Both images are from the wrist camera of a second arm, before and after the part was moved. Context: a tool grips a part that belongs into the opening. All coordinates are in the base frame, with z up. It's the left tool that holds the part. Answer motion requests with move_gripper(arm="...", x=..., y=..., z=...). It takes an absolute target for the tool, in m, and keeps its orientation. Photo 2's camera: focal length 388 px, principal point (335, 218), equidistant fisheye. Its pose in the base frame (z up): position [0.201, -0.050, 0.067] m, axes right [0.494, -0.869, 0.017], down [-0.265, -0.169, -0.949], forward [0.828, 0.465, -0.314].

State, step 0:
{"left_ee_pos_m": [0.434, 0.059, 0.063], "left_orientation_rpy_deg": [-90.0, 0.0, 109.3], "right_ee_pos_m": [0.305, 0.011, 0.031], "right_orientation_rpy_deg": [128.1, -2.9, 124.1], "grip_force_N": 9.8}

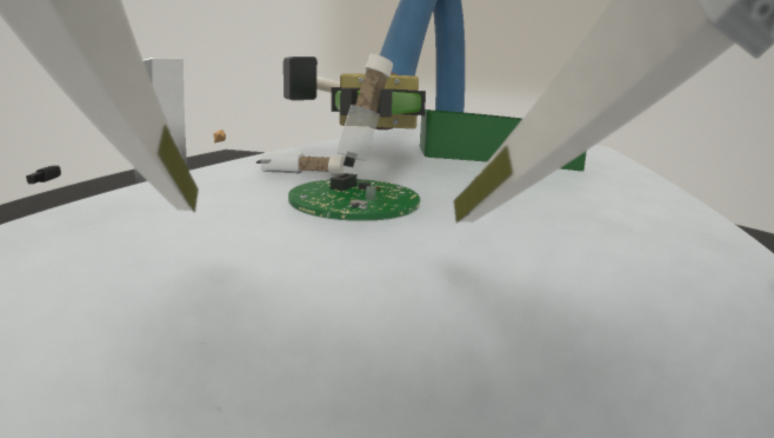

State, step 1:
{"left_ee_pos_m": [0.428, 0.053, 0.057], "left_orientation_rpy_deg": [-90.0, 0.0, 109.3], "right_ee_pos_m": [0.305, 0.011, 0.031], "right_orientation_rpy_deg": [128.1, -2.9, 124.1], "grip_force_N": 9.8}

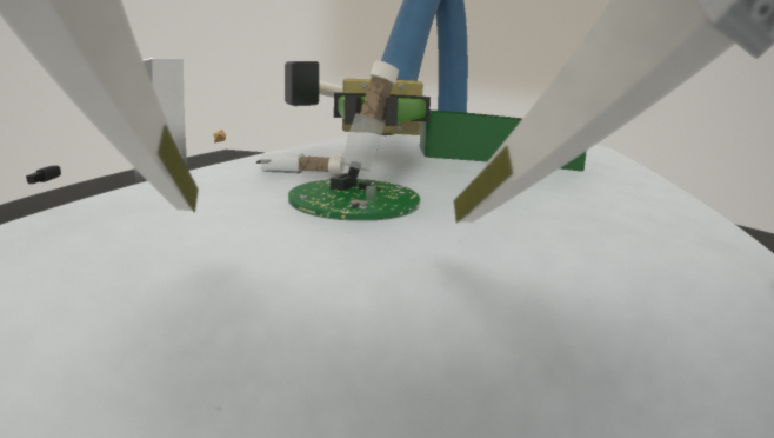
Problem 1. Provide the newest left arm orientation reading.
[-90.0, 0.0, 109.3]

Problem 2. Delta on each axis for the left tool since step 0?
[-0.006, -0.006, -0.006]
